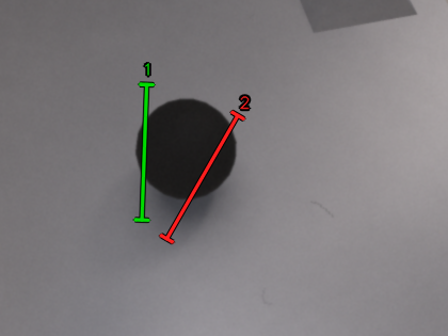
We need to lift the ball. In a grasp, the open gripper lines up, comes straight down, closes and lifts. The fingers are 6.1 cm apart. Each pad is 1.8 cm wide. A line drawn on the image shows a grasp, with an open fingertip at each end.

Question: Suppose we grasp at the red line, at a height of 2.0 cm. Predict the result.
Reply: It's held firmly, and lifts cleanly.
